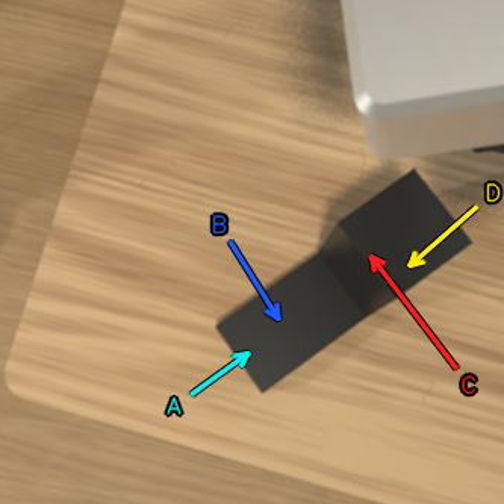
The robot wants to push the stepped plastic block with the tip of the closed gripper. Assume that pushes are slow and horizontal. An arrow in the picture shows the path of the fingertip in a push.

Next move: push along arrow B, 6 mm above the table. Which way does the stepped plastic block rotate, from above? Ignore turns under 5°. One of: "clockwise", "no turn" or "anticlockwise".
anticlockwise
